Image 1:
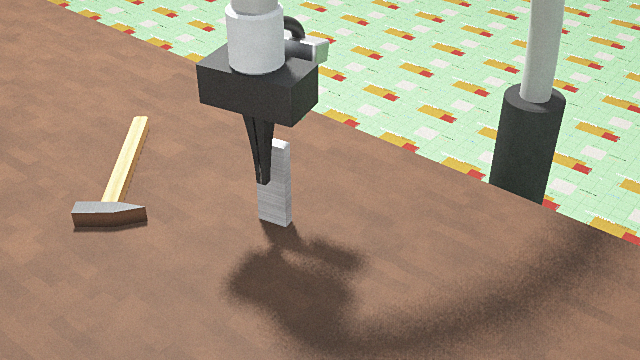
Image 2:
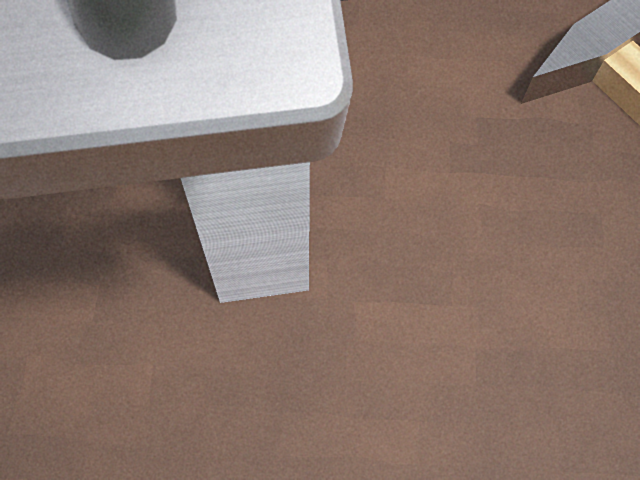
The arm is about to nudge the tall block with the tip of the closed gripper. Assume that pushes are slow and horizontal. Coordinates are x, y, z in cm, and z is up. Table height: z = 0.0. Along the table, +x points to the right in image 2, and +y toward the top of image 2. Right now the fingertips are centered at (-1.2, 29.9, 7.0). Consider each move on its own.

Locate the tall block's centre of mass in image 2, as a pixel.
(254, 226)

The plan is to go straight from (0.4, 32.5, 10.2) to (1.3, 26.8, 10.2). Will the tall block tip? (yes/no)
yes

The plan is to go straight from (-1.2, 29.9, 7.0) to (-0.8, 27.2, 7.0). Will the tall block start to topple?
Yes
